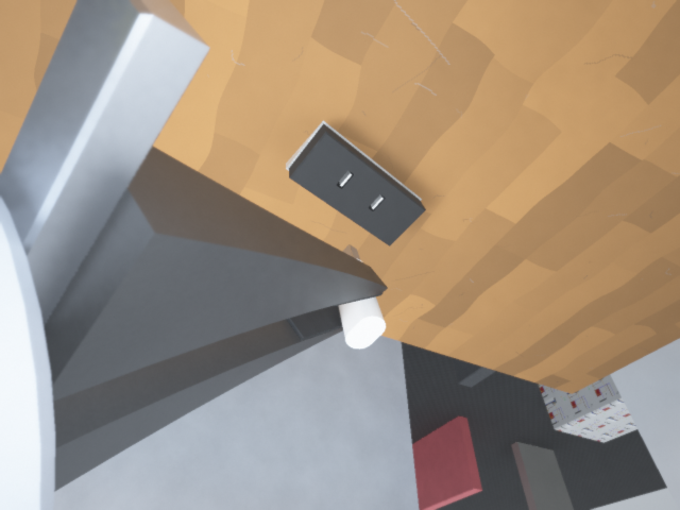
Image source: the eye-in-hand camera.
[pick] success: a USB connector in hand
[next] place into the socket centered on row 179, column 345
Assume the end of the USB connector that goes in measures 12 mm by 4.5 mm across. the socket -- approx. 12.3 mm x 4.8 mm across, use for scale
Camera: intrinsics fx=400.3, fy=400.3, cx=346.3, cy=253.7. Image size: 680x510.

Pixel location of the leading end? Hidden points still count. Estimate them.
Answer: (344, 256)
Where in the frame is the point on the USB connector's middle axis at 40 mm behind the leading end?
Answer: (361, 318)
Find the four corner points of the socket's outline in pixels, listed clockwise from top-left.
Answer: (348, 170), (354, 174), (341, 189), (335, 185)
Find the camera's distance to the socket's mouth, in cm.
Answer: 25.1 cm
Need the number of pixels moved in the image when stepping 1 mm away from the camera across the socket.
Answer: 1.5
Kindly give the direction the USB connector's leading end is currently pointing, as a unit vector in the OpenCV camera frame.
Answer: [-0.16, -0.52, 0.84]
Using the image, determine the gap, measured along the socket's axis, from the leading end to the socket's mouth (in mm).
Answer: 89.6 mm
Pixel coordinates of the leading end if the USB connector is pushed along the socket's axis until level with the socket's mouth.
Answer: (323, 172)
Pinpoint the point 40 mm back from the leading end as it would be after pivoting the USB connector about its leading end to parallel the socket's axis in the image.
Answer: (359, 322)
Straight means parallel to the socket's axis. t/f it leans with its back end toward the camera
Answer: true
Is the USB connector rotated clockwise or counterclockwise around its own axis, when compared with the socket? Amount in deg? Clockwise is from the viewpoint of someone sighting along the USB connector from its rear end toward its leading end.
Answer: 0°
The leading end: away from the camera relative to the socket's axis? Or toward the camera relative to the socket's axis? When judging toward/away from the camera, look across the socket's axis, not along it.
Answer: toward
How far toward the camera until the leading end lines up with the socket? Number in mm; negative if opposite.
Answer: -8.4
